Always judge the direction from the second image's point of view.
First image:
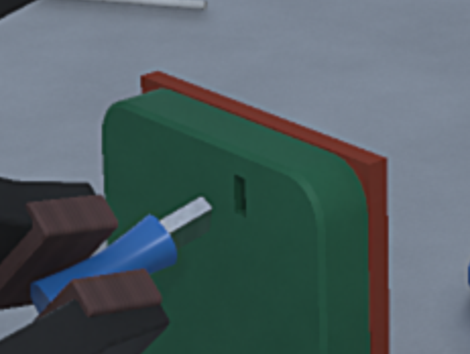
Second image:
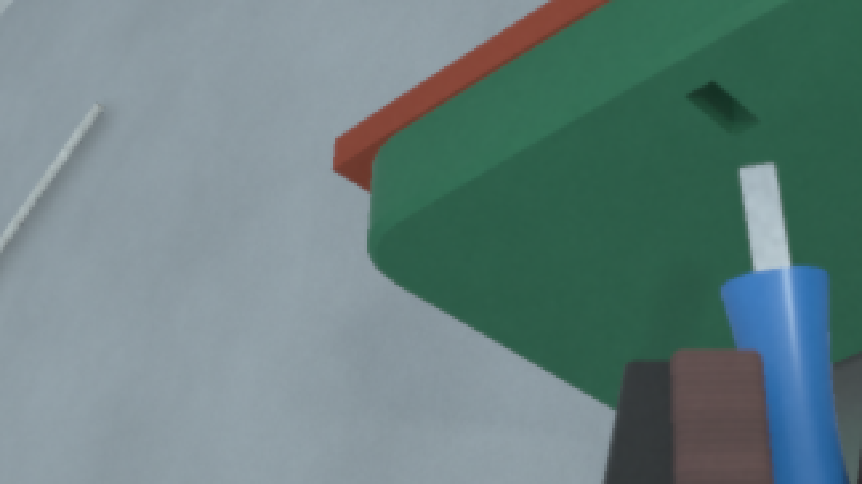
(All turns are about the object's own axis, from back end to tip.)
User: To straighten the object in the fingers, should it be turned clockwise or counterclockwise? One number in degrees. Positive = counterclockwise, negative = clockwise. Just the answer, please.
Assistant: -7.1
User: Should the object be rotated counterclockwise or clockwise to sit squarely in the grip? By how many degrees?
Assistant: clockwise, 7.1 degrees
